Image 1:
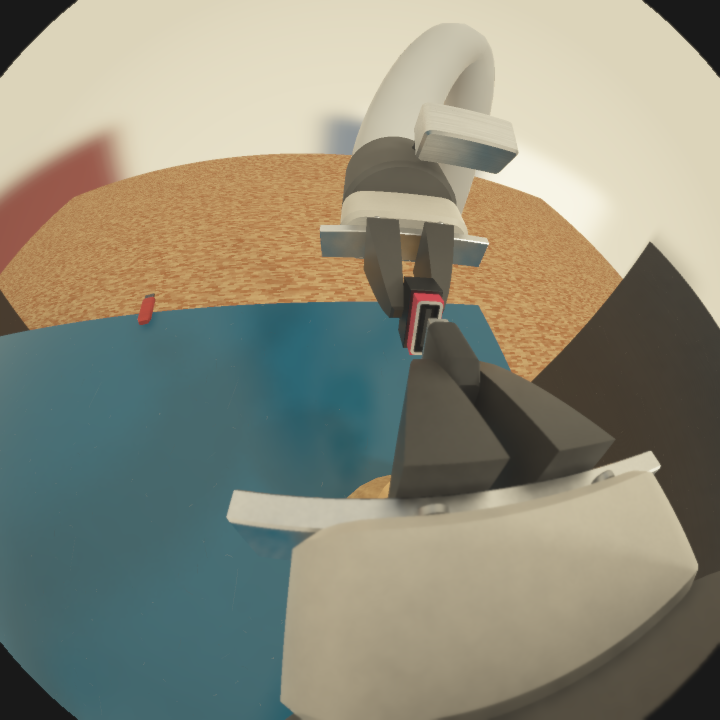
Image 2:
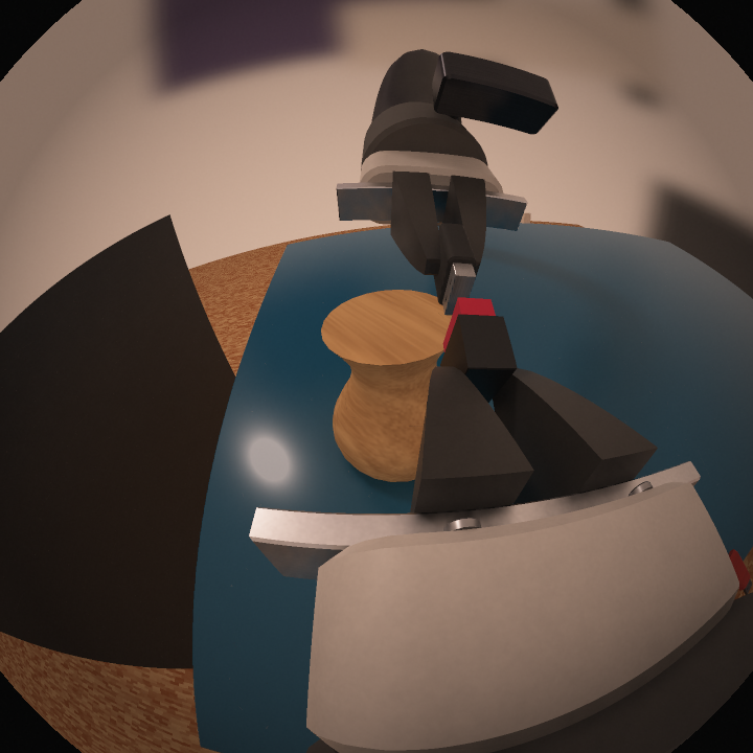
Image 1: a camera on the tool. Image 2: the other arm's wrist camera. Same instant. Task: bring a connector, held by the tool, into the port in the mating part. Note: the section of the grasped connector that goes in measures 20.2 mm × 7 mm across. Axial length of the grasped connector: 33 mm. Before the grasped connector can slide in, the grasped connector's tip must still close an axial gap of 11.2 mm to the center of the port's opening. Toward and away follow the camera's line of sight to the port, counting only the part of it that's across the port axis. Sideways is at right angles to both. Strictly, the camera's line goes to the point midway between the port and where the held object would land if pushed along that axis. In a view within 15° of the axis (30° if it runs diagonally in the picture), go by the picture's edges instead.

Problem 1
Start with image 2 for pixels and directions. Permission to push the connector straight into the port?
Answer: Yes. It's lined up and straight, so push it straight in.
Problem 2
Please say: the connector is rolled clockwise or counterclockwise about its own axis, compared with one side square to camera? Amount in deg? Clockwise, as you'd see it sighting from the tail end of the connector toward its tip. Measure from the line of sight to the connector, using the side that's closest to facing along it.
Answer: 21° counterclockwise
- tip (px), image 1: [433, 344]
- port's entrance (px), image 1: [426, 329]
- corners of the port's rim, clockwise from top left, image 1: [420, 303], [440, 304], [431, 352], [413, 352]
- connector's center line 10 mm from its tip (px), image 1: [440, 360]
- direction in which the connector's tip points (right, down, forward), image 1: [-0.01, -0.56, 0.83]
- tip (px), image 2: [459, 297]
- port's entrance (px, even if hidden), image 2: [465, 323]
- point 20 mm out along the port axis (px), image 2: [455, 279]
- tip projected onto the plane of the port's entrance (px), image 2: [465, 323]
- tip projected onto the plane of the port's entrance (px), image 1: [426, 329]
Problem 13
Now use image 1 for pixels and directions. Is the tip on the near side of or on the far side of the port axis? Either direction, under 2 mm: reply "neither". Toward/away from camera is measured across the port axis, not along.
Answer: neither
